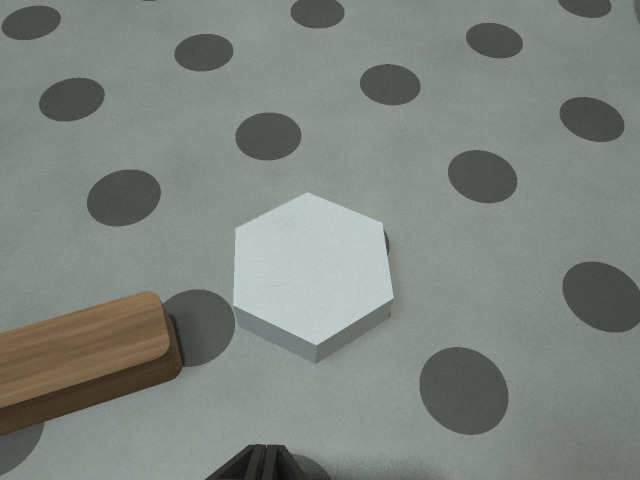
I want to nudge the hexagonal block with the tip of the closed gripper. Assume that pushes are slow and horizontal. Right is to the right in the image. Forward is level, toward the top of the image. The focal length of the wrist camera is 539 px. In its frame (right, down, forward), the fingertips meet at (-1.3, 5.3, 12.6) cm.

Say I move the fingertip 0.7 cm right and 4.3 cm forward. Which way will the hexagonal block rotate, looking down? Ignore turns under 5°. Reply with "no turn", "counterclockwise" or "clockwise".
no turn

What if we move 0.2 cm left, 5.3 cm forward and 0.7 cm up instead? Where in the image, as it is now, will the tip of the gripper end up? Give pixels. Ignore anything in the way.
(267, 258)
